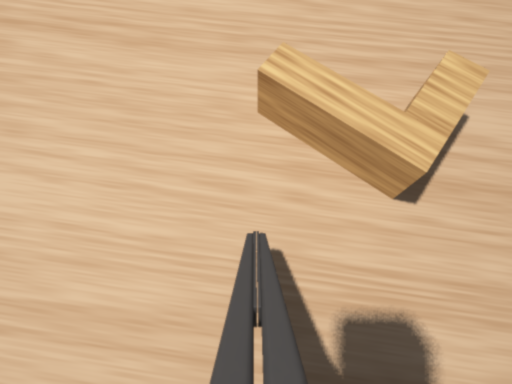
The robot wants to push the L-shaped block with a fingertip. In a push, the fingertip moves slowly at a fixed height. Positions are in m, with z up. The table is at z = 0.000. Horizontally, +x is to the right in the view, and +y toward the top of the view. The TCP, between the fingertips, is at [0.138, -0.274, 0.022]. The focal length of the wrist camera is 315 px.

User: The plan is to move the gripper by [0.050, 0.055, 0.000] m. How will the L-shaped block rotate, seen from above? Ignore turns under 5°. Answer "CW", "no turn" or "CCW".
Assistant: no turn

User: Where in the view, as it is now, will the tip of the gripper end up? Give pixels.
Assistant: [368, 118]
